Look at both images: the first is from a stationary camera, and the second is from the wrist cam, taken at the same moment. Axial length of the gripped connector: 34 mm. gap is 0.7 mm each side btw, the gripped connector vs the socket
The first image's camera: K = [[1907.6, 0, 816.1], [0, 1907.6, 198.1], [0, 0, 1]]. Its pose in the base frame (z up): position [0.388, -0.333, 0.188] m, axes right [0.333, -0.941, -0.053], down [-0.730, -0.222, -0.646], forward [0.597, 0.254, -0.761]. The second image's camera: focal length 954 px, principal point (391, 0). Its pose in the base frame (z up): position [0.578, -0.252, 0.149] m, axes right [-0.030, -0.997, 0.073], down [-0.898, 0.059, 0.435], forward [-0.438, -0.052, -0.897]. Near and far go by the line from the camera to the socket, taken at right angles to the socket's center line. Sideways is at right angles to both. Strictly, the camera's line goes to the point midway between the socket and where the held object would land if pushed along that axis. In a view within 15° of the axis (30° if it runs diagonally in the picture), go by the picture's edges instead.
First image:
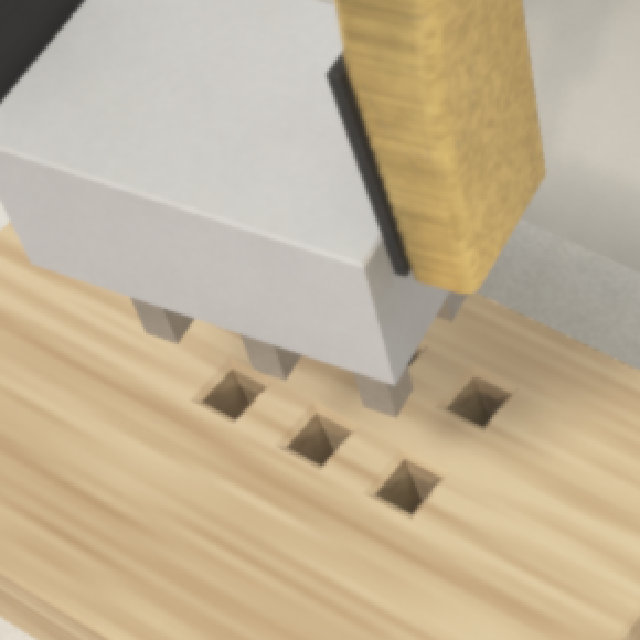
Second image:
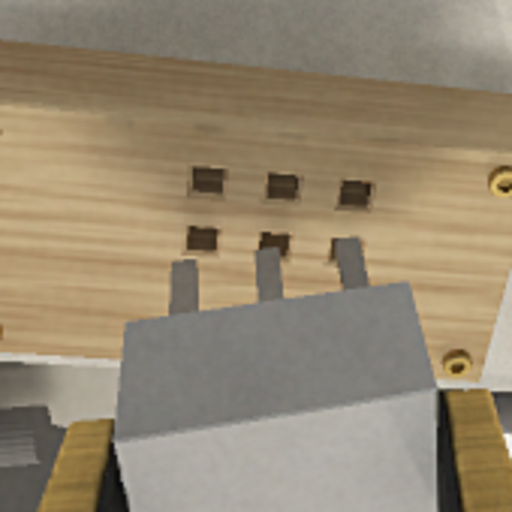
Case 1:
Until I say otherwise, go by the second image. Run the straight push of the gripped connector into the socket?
No. Tilt the gripped connector's rear end 6 degrees left, pivoting on its leading end. Twist it 11 degrees clockwise, as seen from its rear end. Move the gripped connector 0.1 cm to the near side. Then slide it straight in.
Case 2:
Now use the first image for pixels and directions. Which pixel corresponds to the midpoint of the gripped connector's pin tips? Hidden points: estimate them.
(308, 313)
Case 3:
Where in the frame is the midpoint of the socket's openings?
(354, 393)
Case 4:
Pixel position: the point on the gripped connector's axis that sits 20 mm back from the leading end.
(270, 191)
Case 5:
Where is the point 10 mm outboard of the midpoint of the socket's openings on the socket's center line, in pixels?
(331, 338)
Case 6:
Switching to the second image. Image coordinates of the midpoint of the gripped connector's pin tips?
(271, 288)
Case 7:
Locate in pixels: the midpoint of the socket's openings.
(278, 219)
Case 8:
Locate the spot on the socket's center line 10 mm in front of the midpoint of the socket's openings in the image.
(275, 260)
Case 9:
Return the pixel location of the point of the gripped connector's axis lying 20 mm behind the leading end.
(280, 395)
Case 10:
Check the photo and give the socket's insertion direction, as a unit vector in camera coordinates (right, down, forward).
[-0.07, -0.44, 0.90]
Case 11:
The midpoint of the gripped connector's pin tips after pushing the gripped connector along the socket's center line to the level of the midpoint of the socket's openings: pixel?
(274, 223)
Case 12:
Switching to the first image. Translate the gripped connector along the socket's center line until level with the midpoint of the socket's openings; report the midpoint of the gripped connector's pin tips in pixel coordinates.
(344, 399)
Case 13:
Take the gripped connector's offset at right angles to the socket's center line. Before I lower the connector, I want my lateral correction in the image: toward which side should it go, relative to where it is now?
The right.
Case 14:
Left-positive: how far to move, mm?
-1 mm
